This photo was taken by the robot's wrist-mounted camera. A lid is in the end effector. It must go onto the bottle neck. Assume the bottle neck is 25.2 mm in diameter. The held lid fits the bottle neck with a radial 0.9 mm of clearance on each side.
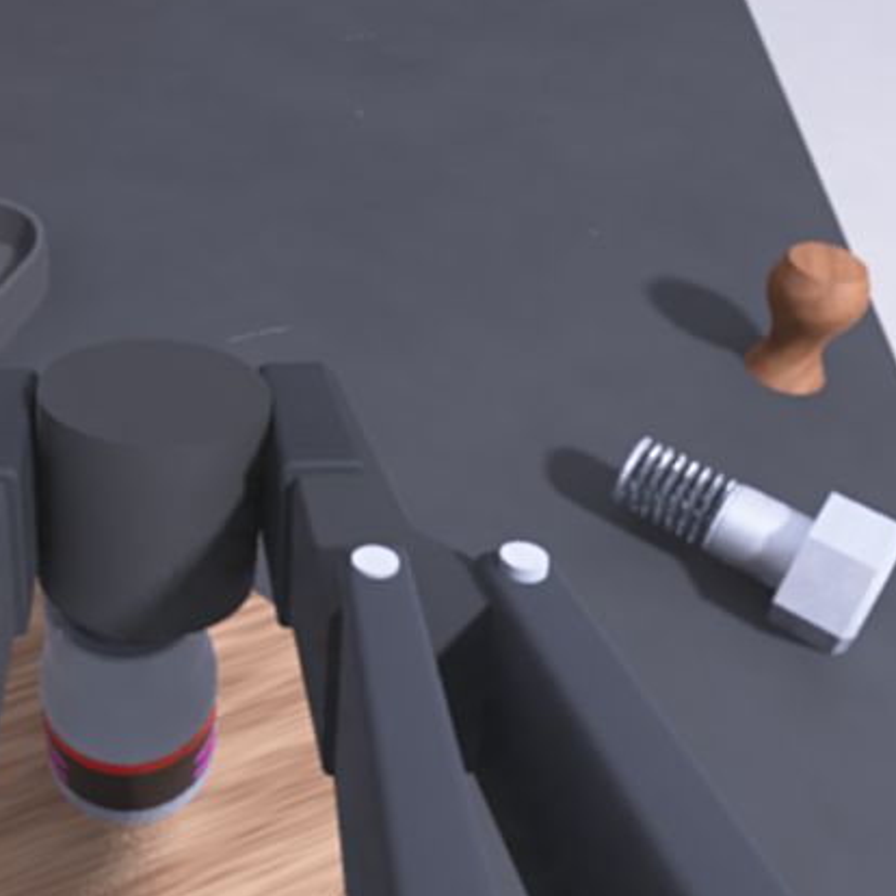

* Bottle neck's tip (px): (125, 588)
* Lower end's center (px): (146, 567)
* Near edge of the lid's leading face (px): (152, 640)
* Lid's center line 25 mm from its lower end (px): (153, 411)
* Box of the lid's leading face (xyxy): [36, 506, 255, 640]
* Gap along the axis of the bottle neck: 11.5 mm
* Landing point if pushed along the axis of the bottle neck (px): (147, 618)
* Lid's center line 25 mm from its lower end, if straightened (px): (143, 440)

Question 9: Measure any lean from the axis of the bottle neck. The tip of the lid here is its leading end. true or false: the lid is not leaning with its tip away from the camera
true

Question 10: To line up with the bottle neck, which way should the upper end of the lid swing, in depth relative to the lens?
Toward the lens

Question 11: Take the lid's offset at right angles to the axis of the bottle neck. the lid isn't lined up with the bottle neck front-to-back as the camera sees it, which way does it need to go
back, away from the camera

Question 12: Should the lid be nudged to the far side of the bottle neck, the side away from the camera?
Yes
